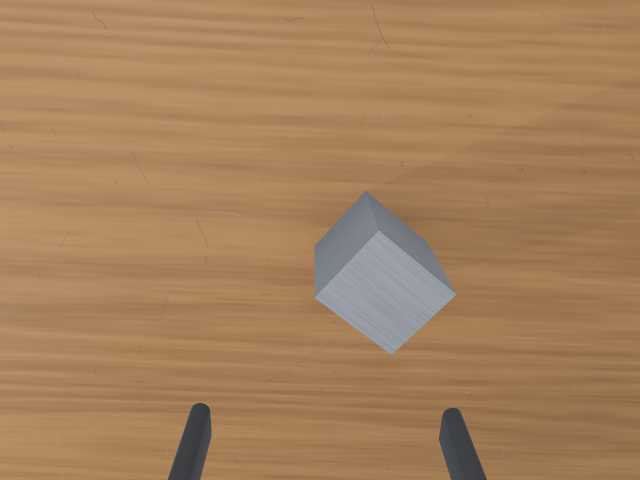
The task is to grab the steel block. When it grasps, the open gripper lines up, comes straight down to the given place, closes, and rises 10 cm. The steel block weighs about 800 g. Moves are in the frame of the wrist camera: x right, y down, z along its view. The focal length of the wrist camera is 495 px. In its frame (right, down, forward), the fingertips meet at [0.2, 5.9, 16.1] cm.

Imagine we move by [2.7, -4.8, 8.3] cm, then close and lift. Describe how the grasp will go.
It's held firmly, and lifts cleanly.

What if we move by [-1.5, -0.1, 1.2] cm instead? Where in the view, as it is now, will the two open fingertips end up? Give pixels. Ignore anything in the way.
[175, 403] and [387, 407]

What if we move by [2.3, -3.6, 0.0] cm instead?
[282, 308] and [509, 314]

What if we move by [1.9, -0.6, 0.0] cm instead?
[270, 399] and [497, 404]

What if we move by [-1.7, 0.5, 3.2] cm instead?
[185, 403] and [375, 407]
